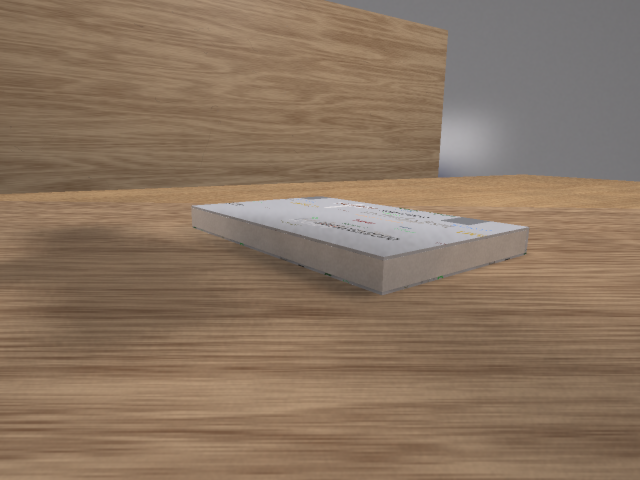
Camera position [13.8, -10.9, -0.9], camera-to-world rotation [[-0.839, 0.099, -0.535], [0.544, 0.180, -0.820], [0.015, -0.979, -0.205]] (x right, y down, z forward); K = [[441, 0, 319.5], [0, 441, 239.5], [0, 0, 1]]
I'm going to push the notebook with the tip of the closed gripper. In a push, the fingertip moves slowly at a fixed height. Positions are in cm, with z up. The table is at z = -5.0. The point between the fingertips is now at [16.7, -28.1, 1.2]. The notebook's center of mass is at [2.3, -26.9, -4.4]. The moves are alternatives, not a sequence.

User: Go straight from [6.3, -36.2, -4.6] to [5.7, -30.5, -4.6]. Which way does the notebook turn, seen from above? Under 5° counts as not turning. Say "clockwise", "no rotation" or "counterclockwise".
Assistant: counterclockwise

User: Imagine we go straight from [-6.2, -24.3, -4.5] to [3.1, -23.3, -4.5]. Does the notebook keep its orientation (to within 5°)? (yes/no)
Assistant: no

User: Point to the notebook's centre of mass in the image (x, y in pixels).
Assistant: [340, 227]

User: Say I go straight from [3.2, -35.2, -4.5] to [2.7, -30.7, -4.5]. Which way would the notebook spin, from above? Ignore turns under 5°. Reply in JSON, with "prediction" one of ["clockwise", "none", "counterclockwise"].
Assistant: {"prediction": "none"}

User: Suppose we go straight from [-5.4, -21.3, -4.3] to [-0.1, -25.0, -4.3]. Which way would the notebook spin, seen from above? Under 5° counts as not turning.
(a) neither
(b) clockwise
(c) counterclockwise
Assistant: b

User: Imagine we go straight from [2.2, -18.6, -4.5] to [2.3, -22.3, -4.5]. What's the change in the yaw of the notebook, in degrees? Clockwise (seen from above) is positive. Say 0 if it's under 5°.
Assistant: 0

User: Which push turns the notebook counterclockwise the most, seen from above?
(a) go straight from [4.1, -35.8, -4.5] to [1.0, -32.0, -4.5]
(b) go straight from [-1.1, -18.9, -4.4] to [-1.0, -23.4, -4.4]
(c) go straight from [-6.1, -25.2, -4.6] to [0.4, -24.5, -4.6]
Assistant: (b)
